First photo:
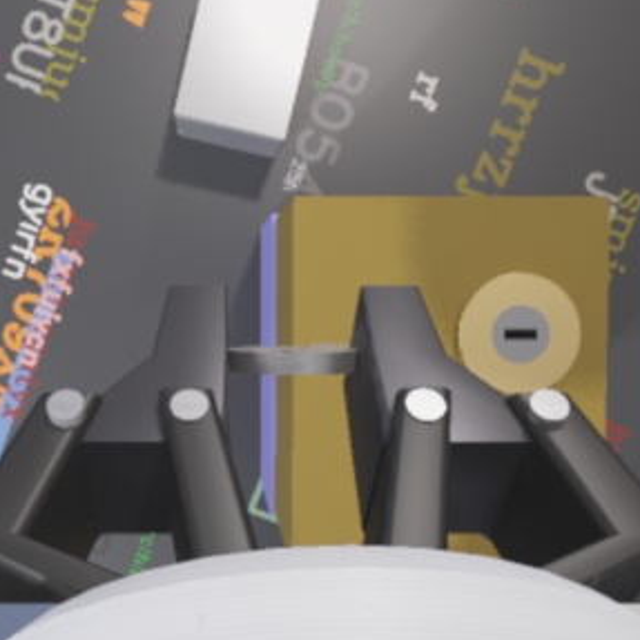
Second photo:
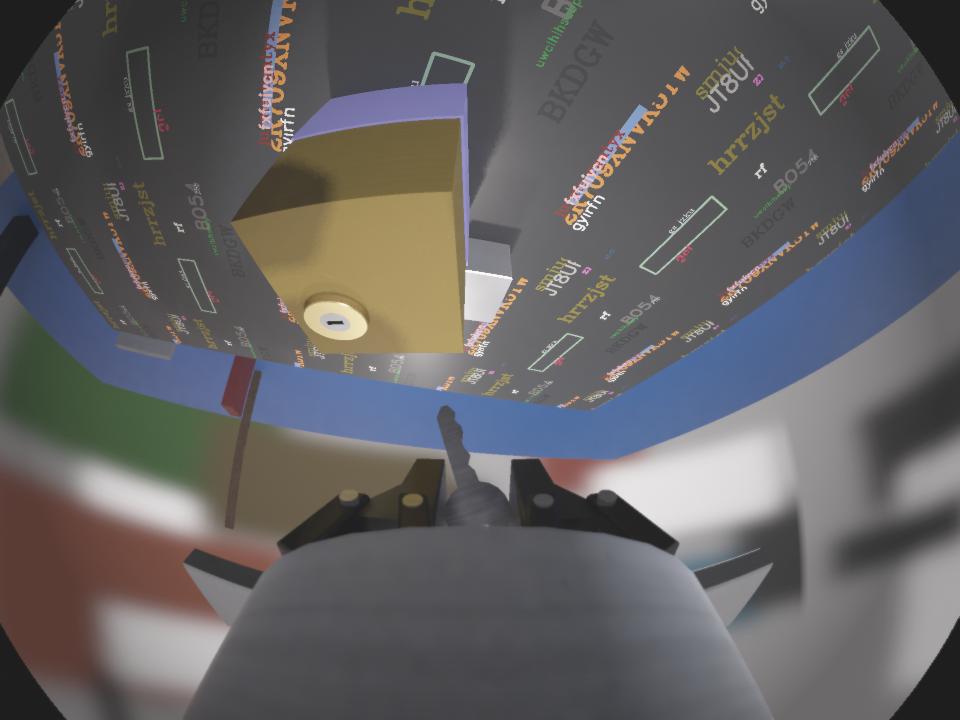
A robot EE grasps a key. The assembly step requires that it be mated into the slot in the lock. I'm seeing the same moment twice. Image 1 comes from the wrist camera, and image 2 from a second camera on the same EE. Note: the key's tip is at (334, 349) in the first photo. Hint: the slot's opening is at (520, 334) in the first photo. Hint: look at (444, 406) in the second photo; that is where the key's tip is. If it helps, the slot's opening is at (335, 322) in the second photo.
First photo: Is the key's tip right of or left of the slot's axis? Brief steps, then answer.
Tip at (334, 349), slot at (520, 334)
Gap along the axis ≈ 33.8 mm
Pushed straight in, it lands at (313, 340)
Its miss has a component of 207.3 px left
Scale that way ≈ 4.66 px/mm
Offset = 207.3 / 4.66 = 44.5 mm
Answer: left
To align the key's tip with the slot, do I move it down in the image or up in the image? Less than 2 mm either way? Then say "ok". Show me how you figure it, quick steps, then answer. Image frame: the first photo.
Tip at (334, 349), slot at (520, 334)
Gap along the axis ≈ 33.8 mm
Pushed straight in, it lands at (313, 340)
Its miss has a component of 5.8 px down in the image
Scale that way ≈ 4.65 px/mm
Offset = 5.8 / 4.65 = 1.2 mm
Answer: ok
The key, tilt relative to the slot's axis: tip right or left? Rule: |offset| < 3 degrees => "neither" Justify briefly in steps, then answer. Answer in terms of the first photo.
Tip at (334, 349)
30 mm back along its center line: (299, 358)
If it were straight, that would be at (362, 361)
The difference has a component of 62.6 px left
At about 6.83 px/mm, that's 62.6 / 6.83 = 9.2 mm
Its back end leans asin(9.2 / 30) = 18° that way, so its tip points right
Answer: right
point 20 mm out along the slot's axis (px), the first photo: (555, 338)
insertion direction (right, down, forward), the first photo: [0.00, -0.05, 1.00]
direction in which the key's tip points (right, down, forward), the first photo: [0.31, -0.04, 0.95]
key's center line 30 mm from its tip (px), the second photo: (473, 499)
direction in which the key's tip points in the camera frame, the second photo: [-0.31, -0.85, 0.43]
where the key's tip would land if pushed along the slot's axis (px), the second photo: (448, 318)
